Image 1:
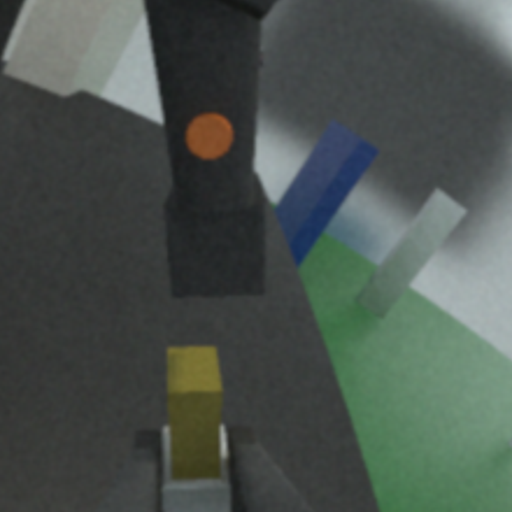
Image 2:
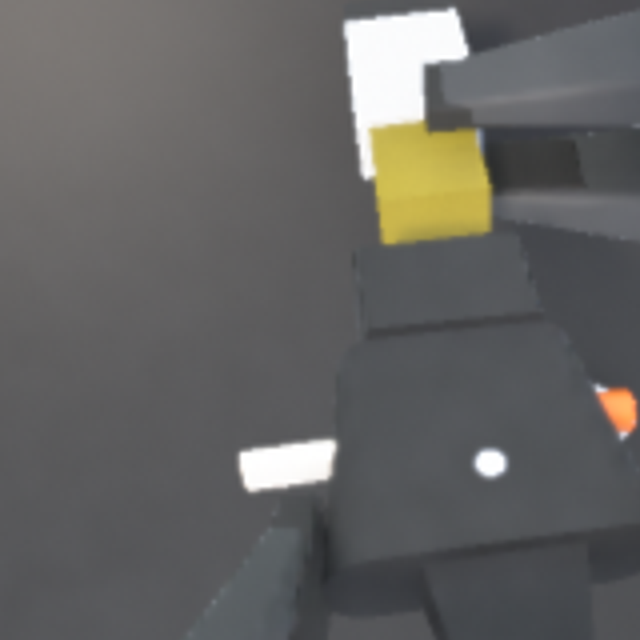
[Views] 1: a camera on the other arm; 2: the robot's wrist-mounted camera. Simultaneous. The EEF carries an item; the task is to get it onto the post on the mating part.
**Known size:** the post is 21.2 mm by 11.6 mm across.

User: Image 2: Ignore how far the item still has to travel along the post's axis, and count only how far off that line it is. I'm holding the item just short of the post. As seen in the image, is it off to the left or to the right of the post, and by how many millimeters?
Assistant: To the left, 2 mm

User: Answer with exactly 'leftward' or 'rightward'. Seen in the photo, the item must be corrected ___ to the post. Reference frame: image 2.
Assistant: rightward

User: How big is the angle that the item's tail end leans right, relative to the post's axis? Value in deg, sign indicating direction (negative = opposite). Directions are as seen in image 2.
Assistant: 1.9

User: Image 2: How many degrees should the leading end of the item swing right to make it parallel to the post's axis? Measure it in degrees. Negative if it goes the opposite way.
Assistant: 1.9
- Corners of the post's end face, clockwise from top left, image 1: (167, 347), (215, 346), (221, 390), (167, 392)
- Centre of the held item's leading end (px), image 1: (219, 271)
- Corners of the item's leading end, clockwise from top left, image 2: (352, 246), (519, 231), (509, 303), (355, 319)
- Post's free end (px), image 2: (435, 216)
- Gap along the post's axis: 22 mm

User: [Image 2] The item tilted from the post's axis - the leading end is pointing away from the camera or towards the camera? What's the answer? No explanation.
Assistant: Towards

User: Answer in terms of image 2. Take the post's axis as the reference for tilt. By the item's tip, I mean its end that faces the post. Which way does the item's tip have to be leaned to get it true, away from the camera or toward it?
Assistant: Away

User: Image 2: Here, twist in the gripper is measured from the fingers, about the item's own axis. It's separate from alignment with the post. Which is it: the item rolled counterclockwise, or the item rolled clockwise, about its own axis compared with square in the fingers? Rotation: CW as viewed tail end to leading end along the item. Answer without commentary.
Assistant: Clockwise

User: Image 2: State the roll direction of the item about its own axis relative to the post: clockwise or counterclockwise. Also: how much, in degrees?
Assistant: Clockwise, 4.9°

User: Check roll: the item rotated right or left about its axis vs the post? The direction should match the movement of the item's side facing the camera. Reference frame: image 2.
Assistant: Right
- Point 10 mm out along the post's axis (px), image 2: (442, 251)
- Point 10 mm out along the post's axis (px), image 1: (192, 327)
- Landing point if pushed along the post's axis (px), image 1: (218, 361)
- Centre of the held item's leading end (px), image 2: (434, 275)

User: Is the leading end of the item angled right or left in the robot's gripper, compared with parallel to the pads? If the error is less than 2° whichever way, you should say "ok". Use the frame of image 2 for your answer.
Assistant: Left
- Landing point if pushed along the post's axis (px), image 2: (420, 194)
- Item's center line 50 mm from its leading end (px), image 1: (207, 34)
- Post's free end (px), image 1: (192, 367)

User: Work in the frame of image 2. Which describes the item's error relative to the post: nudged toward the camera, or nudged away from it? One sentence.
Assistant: It's nudged toward the camera.

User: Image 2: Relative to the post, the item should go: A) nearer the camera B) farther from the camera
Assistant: B
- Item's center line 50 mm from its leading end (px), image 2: (491, 526)

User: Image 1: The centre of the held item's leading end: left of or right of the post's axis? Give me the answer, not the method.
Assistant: Right

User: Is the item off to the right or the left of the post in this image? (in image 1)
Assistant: The right
